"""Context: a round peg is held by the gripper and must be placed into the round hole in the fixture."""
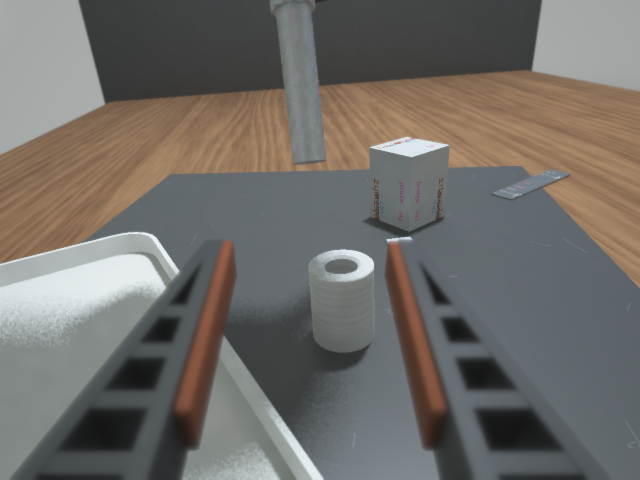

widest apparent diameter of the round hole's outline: 34 px
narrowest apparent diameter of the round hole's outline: 16 px
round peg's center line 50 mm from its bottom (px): (295, 30)
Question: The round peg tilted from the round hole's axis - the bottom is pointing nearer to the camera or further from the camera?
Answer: nearer
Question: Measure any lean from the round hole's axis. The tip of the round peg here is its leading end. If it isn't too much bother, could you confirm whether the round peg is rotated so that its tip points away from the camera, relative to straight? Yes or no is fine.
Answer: No
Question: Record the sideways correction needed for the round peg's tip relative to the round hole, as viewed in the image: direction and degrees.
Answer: Left, 3°
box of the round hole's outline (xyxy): [324, 256, 357, 272]
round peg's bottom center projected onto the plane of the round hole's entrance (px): (316, 258)
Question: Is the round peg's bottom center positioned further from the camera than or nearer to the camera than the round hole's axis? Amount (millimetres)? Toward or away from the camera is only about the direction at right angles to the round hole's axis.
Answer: further, 6 mm
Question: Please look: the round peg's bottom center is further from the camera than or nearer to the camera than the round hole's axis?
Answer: further
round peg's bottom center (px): (309, 162)
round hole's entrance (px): (341, 264)
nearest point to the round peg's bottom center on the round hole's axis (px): (337, 165)
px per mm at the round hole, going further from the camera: 1.2
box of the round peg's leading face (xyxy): [293, 159, 326, 164]
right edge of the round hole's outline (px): (357, 263)
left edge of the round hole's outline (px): (324, 265)
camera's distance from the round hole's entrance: 19.1 cm
